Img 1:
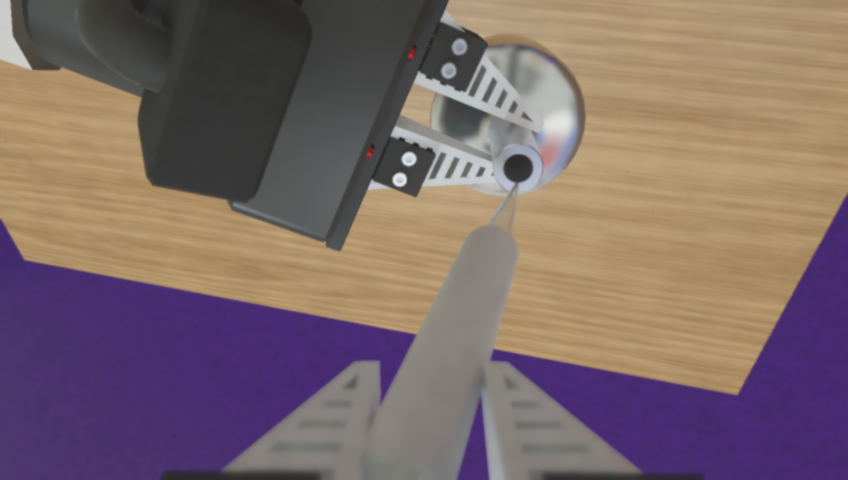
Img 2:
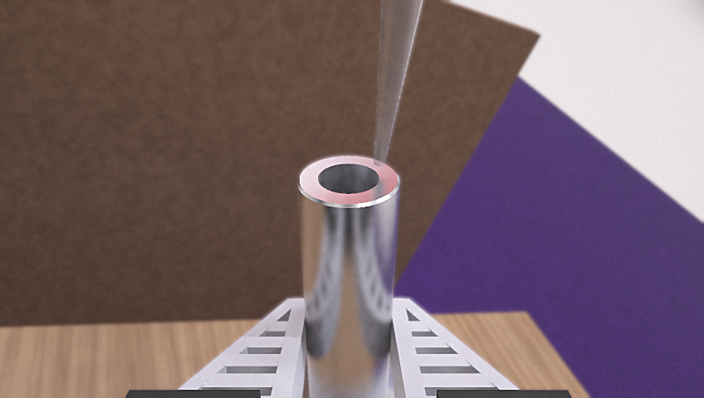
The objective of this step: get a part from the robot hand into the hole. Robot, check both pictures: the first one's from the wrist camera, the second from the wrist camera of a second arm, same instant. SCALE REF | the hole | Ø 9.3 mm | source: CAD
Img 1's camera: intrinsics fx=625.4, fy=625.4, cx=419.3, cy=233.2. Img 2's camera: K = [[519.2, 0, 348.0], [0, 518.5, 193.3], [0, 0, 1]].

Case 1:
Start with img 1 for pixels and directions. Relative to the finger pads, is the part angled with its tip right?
yes

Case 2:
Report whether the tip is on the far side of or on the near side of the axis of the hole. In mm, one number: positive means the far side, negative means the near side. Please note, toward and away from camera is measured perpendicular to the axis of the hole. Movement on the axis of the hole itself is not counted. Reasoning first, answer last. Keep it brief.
Img 1: tip at (516, 185), hole at (518, 168)
Img 2: tip at (379, 163), hole at (348, 177)
Let g be the gap along the axis, d the offset away from img 1's camera, and s the offset to the right in img 1
s ≈ -1.6 mm
In img 1 it looks 5.0 mm out along the axis: 0.28 g + 0.96 d + 0.01 s = 5.0
In img 2 it looks 2.3 mm out along the axis: 0.87 g + 0.31 d + 0.38 s = 2.3
Solving: g = 1.7 mm, d = 4.7 mm
Final answer: 4.7

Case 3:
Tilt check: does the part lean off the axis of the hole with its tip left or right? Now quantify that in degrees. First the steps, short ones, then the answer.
Tip at (516, 185)
50 mm back along its center line: (492, 246)
If it were straight, that would be at (530, 247)
The difference has a component of 35.9 px left
At about 4.25 px/mm, that's 35.9 / 4.25 = 8.4 mm
Its rear end leans asin(8.4 / 50) = 10° that way, so its tip points right
Final answer: right, 10°

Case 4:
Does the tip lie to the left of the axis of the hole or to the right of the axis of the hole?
left
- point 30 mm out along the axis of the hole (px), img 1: (525, 199)
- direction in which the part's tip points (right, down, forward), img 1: [0.25, -0.36, 0.90]
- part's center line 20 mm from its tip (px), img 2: (396, 38)
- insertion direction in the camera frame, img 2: [0.00, 0.85, 0.52]
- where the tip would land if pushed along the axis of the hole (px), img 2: (378, 172)
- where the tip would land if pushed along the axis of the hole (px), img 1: (516, 183)

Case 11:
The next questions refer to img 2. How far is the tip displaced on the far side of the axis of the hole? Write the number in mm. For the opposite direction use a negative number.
1.9
